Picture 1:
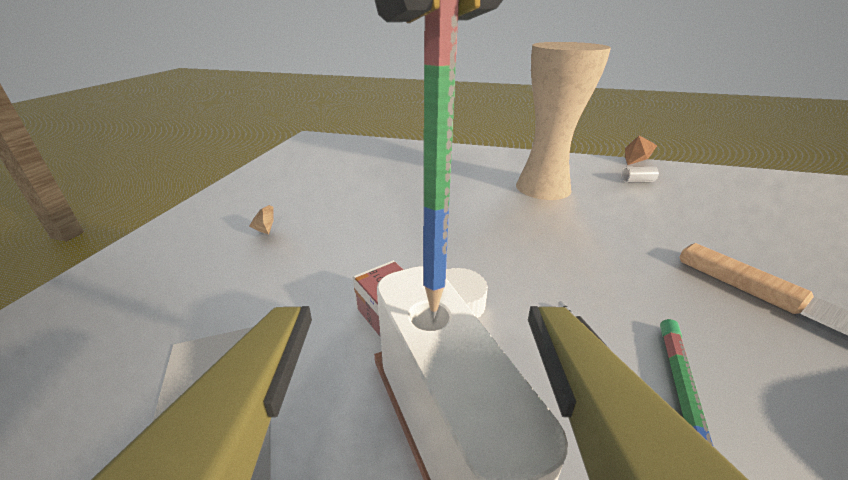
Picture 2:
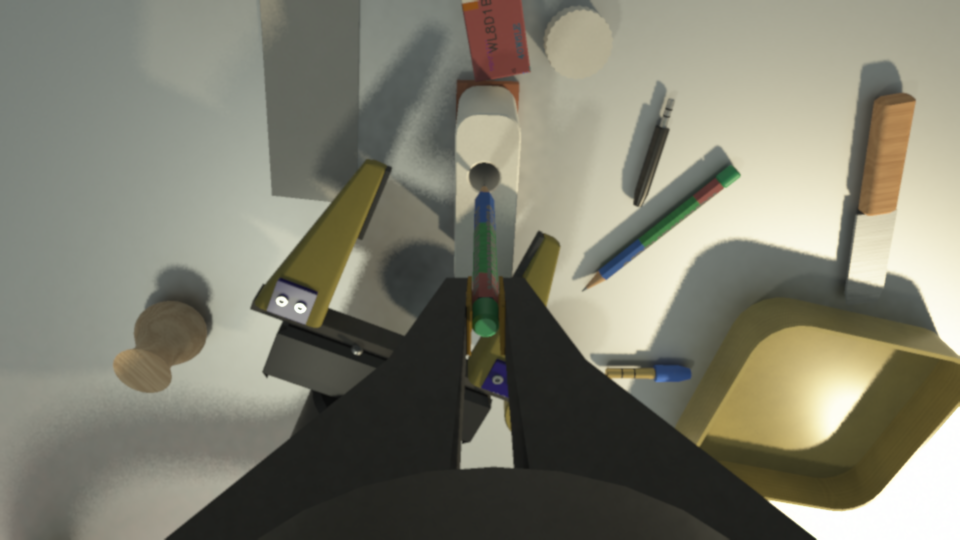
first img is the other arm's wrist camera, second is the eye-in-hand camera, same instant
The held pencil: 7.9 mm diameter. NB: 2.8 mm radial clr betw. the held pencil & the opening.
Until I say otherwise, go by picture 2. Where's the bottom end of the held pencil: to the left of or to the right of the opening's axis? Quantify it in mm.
0.0 mm
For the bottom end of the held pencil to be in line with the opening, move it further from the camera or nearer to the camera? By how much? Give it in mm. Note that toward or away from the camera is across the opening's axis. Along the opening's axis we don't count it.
Nearer, 2.8 mm
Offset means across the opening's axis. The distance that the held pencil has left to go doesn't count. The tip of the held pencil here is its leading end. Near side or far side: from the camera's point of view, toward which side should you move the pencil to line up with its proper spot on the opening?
Near side
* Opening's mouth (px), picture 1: (429, 314)
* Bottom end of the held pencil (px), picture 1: (433, 317)
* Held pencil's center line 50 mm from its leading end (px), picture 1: (437, 178)
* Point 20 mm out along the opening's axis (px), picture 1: (430, 268)
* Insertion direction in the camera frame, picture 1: [0.00, 0.84, 0.54]
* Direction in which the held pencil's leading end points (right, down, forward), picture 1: [0.00, 0.84, 0.54]
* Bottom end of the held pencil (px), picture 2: (484, 185)
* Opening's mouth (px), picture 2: (484, 177)
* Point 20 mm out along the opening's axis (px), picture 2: (484, 197)
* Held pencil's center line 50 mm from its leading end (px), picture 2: (484, 240)
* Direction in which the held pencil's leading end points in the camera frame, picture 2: [0.00, -0.50, 0.86]
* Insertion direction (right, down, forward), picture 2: [0.00, -0.50, 0.86]
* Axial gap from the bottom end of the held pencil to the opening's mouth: 1.2 mm
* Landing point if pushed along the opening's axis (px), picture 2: (484, 183)
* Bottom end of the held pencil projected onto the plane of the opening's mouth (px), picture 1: (433, 320)
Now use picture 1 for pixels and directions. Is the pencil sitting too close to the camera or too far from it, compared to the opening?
Too close
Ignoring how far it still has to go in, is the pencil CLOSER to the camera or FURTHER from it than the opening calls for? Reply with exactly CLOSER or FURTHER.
CLOSER
